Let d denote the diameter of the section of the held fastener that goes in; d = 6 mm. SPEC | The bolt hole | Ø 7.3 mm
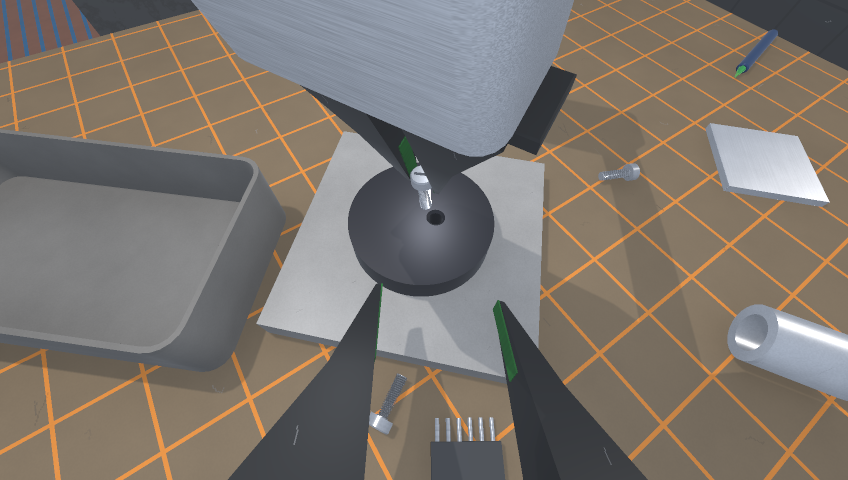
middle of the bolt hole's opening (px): (435,217)
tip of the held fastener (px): (425,205)
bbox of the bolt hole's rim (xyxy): [428, 211, 442, 223]
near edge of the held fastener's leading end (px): (425,210)
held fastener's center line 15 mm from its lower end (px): (423,187)
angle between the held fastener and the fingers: 13.8 deg
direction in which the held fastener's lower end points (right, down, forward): [0.07, 0.47, 0.88]
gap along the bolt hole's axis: 7 mm
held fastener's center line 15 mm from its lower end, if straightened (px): (426,186)
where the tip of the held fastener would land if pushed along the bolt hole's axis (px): (425,213)
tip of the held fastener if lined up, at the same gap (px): (436,209)
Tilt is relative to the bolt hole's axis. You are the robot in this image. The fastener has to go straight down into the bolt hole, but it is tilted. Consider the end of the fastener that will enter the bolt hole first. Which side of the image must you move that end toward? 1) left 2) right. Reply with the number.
1
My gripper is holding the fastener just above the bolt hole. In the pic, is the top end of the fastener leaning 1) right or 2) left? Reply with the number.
2
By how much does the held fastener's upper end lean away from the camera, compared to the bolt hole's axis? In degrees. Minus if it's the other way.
-1.8
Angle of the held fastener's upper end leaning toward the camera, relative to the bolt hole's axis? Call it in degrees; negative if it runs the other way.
+1.8
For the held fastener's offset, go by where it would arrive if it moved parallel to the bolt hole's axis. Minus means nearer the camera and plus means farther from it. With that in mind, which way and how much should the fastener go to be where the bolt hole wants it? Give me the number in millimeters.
-2 mm
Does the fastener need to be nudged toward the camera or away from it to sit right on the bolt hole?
Toward it
